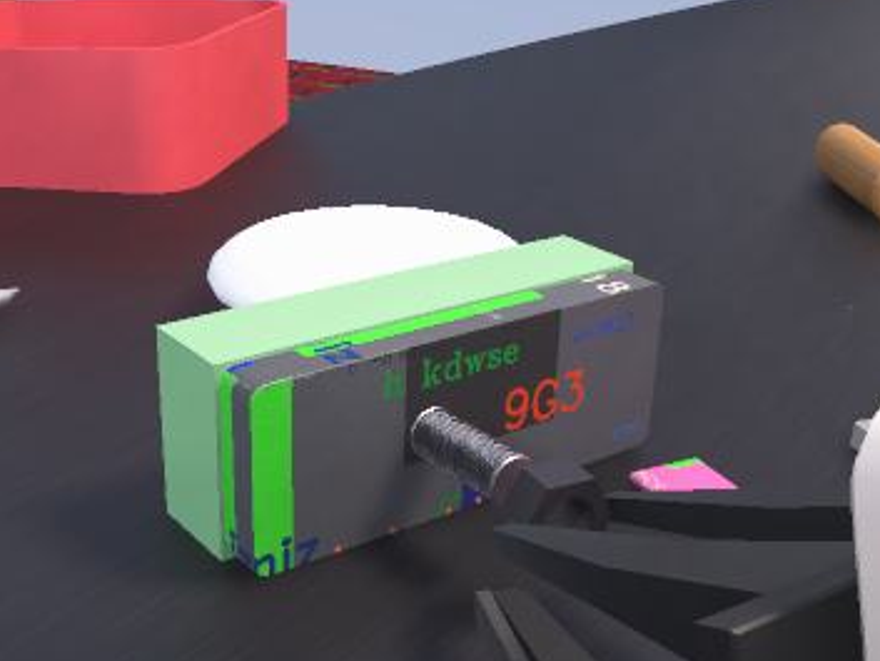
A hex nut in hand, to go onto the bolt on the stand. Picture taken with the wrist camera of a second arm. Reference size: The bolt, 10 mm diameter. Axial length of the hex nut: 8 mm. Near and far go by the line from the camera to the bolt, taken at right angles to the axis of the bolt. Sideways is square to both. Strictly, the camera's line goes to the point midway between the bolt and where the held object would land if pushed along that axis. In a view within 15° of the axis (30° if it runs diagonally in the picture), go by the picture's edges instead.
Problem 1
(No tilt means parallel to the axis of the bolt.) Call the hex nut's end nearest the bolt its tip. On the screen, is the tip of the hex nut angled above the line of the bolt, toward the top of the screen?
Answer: Yes
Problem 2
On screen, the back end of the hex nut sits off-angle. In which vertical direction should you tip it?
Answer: Up
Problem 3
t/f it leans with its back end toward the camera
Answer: true
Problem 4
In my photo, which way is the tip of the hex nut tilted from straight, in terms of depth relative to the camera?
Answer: Away from the camera
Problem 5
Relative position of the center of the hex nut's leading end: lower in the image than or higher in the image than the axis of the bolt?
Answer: lower
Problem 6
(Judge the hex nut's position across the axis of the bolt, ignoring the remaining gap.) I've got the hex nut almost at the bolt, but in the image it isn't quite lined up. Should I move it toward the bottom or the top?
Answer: top
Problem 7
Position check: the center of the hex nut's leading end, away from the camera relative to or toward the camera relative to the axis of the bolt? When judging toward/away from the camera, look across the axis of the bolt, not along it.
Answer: away
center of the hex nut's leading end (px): (541, 503)
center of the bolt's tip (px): (513, 481)
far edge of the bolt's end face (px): (528, 490)
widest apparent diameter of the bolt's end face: 56 px
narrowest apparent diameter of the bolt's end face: 36 px
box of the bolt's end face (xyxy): [492, 455, 534, 506]
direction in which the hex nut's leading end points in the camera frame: [-0.35, -0.41, 0.84]
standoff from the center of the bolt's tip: 6.5 mm
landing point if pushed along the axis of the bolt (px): (516, 488)
